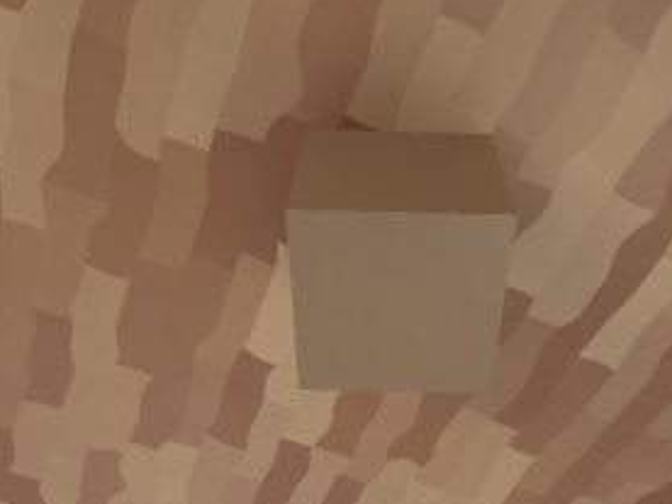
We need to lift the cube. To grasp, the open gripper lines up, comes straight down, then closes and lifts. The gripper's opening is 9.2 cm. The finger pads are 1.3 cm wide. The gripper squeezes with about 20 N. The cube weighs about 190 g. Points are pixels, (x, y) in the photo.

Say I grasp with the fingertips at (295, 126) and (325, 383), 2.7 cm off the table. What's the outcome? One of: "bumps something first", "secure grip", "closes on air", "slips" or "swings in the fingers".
secure grip
